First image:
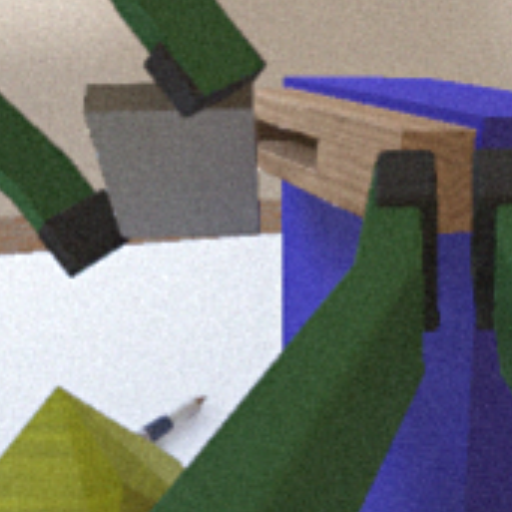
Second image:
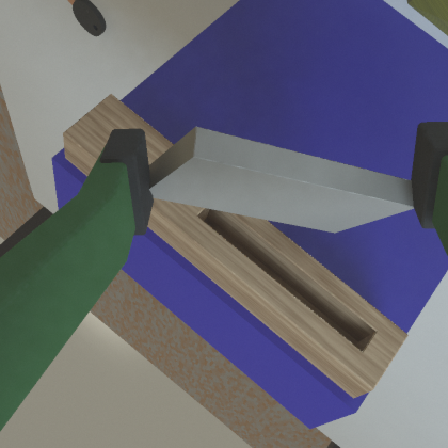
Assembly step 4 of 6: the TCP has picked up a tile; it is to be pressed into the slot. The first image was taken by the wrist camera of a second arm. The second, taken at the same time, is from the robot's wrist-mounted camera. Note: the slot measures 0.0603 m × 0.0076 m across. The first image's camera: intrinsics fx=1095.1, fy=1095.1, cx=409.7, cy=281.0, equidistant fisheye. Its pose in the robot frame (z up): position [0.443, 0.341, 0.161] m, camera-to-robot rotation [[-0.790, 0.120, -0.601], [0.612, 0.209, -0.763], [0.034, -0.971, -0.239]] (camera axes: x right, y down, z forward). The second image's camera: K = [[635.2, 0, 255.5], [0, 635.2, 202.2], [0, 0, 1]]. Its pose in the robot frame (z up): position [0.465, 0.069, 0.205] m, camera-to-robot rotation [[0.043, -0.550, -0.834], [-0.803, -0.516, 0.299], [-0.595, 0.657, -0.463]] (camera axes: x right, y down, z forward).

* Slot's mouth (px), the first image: (276, 140)
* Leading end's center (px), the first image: (257, 165)
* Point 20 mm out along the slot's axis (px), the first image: (198, 143)
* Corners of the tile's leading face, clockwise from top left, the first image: (253, 80), (260, 211), (260, 235), (253, 108)
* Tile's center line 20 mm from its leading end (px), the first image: (170, 167)
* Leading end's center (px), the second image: (245, 203)
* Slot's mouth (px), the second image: (286, 272)
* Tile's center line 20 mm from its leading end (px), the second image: (281, 186)
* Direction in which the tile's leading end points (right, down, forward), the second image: [-0.47, 0.22, 0.86]
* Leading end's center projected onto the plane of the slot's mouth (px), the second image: (237, 219)
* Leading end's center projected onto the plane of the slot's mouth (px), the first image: (303, 163)
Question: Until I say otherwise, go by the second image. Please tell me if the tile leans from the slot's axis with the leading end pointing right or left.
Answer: Left
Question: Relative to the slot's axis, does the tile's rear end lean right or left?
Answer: Right
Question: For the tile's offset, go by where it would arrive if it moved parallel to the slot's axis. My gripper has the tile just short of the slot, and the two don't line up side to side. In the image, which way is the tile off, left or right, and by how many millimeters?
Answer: Left, 14 mm
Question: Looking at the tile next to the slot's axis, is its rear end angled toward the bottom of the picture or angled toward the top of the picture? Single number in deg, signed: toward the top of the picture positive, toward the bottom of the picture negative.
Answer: -10
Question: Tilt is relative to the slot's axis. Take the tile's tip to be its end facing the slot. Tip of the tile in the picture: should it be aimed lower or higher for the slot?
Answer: lower
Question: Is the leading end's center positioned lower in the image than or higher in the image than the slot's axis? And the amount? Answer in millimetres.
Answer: 15 mm higher
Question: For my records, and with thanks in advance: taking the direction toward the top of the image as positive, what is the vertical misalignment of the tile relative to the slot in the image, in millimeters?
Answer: +15 mm
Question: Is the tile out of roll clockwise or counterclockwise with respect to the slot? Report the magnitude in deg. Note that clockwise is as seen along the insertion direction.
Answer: 38° counterclockwise
